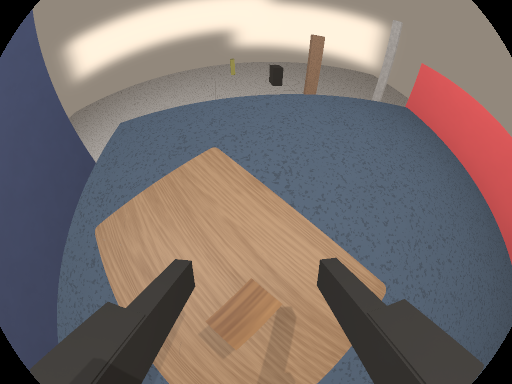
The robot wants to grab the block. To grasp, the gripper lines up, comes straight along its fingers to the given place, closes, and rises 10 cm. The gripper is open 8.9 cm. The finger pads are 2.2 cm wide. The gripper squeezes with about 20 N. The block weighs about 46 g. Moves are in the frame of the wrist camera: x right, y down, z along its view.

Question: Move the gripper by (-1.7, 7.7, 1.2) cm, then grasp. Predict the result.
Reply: It slips out as the fingers close.

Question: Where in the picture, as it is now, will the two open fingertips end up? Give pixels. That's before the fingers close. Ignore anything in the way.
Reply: (192, 333) and (286, 336)
